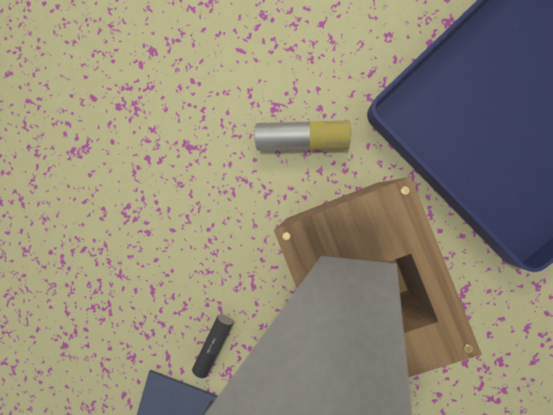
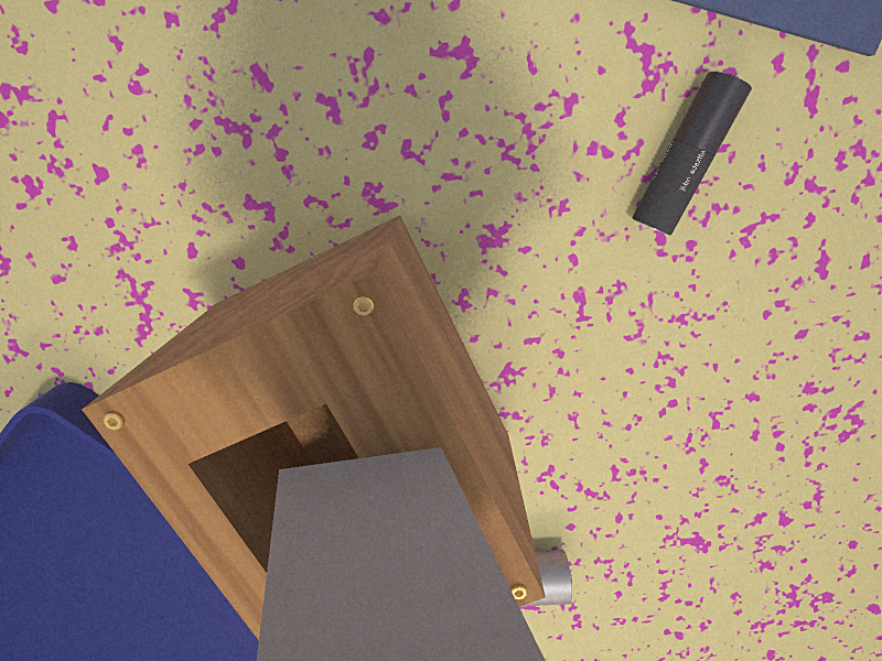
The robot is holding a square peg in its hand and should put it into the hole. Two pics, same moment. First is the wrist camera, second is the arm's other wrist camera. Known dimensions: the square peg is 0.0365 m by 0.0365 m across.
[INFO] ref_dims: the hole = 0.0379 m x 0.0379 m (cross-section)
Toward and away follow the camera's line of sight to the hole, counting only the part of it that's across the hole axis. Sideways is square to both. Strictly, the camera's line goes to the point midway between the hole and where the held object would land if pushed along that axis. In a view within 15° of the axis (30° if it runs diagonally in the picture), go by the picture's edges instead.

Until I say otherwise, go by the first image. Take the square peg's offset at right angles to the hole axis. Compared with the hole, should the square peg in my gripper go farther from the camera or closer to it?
It should go farther from the camera.

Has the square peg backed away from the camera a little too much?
No

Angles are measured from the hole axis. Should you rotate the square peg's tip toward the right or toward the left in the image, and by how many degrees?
Toward the left, 13°

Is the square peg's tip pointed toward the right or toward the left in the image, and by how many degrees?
Toward the right, 13°

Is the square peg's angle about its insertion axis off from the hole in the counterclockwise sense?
No.

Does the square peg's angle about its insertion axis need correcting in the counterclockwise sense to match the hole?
Yes.

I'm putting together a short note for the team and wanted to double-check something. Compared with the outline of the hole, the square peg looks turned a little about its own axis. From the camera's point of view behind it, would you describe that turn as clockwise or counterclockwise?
Clockwise

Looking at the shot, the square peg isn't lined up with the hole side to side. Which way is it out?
Left
